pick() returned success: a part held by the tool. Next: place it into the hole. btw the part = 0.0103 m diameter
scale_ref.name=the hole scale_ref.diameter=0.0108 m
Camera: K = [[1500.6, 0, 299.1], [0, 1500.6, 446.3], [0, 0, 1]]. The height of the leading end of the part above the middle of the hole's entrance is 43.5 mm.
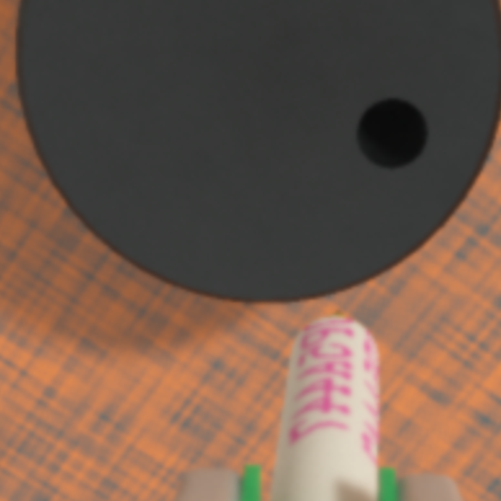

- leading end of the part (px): (337, 314)
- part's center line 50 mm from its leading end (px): (324, 488)
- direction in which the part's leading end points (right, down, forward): [0.05, -0.42, 0.91]
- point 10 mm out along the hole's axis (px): (394, 152)
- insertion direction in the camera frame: [0.02, -0.46, 0.89]
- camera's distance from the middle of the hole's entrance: 23.1 cm
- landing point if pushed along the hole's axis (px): (338, 206)
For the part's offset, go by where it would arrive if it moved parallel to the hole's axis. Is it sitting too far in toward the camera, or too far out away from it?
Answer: Too far out away from it
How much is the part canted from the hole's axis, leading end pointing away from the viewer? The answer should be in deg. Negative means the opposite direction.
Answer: 2.6
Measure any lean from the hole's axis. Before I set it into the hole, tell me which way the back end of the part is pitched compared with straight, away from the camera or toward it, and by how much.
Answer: Toward the camera by 2.6°
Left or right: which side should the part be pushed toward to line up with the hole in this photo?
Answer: right
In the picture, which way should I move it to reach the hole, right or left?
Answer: right
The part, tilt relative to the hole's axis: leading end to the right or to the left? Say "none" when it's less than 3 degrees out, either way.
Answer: none
